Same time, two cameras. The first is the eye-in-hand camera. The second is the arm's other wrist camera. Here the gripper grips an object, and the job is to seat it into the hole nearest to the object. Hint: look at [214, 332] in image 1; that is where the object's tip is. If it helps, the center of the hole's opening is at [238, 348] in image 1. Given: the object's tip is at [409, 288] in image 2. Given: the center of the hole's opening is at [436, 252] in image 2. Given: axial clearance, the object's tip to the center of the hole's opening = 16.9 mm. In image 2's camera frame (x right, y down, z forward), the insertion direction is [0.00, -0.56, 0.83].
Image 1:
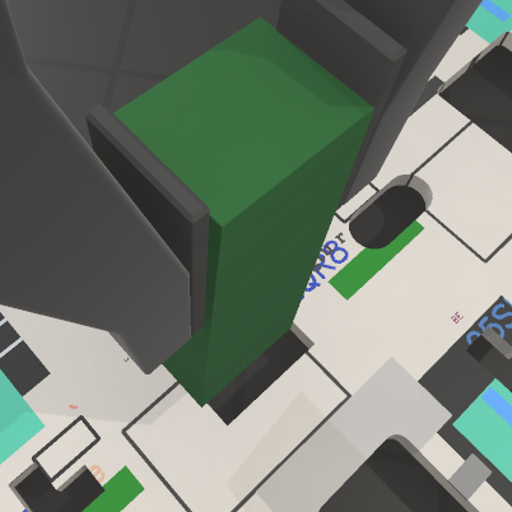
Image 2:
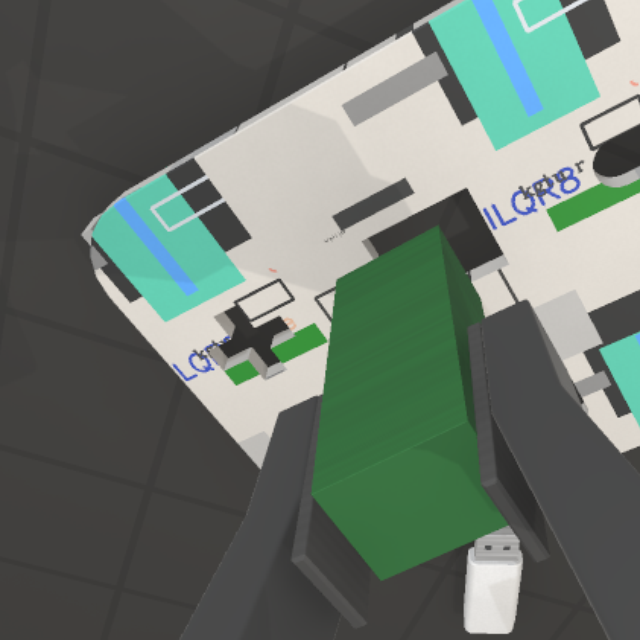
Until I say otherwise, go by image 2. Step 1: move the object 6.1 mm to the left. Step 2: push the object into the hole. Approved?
Not yet. That move goes the wrong way. Tilt the object's tail end 2° to the left and 4° away from the viewer, pivoting on its tip. Move the object 6.1 mm to the right. Then push it straight in.
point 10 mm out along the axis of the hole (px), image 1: [241, 335]
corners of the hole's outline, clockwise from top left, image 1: [161, 352], [248, 277], [314, 344], [227, 426]
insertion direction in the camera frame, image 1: [-0.01, 0.43, 0.90]
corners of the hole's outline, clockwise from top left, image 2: [361, 241], [466, 187], [509, 264], [408, 312]
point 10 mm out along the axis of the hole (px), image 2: [436, 273]
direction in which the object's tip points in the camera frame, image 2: [-0.04, -0.50, 0.87]
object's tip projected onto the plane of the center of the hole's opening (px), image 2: [410, 252]
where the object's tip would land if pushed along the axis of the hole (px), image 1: [212, 354]
